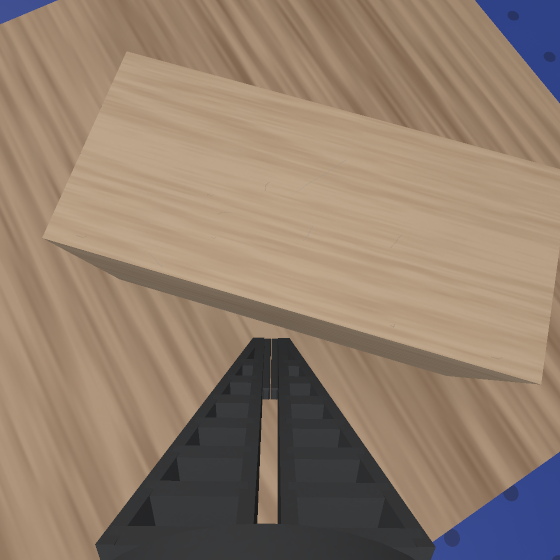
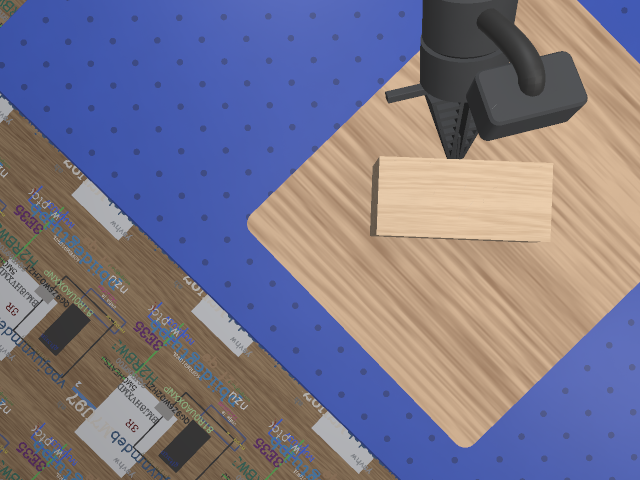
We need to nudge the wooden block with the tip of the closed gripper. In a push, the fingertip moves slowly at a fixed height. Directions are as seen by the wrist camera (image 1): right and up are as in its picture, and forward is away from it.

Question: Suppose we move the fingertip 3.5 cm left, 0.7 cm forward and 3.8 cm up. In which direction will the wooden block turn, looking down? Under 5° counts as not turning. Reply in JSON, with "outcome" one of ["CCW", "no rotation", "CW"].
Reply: {"outcome": "CW"}
